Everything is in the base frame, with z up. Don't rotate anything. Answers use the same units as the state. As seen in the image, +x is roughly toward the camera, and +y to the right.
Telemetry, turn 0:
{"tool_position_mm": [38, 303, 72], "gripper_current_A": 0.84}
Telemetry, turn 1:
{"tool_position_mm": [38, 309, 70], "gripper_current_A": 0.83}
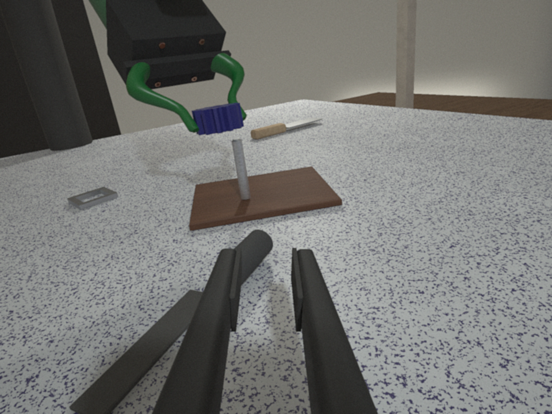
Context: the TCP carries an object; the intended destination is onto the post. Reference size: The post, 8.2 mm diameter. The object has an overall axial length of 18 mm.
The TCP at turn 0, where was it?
[38, 303, 72]
